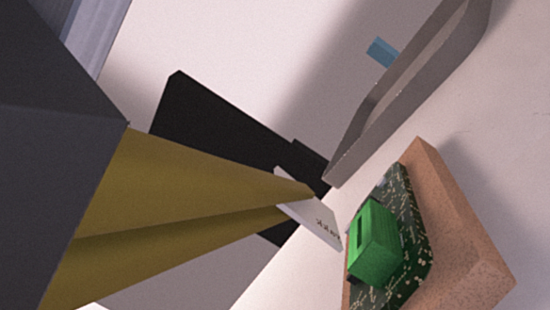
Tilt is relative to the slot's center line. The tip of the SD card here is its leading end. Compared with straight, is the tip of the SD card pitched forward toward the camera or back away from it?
The tip is pitched back away from the camera.
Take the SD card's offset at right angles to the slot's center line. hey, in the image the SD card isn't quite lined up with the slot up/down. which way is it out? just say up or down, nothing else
down
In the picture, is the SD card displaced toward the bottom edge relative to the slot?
Yes
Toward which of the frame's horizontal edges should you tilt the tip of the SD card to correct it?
Toward the top edge
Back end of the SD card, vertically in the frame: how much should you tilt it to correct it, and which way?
5.4°, down
